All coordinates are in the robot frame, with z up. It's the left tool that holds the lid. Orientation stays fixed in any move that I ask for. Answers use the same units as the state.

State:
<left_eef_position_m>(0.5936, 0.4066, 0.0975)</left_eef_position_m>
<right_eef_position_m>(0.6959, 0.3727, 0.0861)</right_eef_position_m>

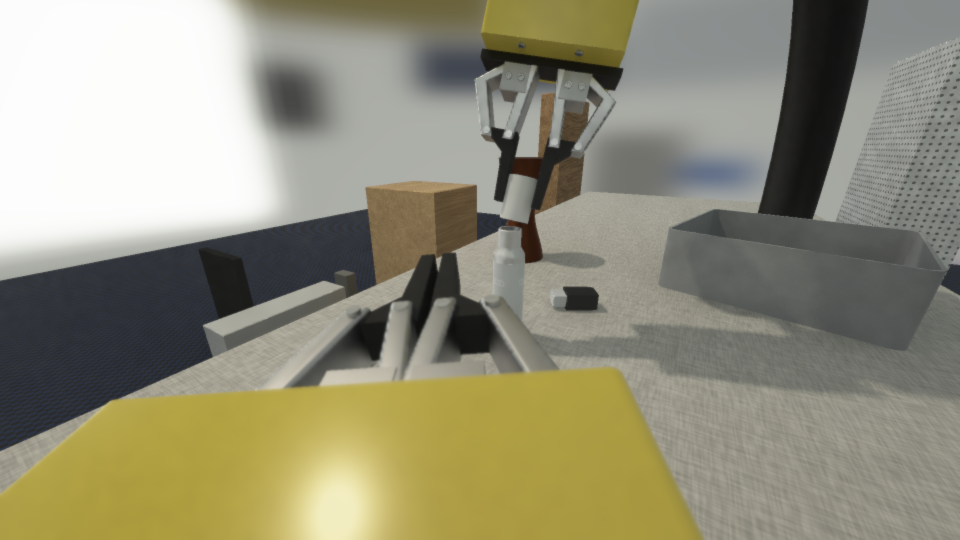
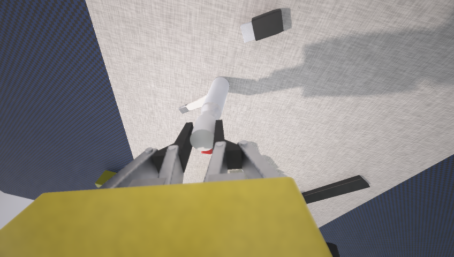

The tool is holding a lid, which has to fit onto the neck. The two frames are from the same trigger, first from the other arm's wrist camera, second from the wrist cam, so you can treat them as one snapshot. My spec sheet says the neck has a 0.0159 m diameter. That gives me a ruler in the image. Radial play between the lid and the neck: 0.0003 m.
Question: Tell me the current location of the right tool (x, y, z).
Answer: (0.6959, 0.3727, 0.0861)
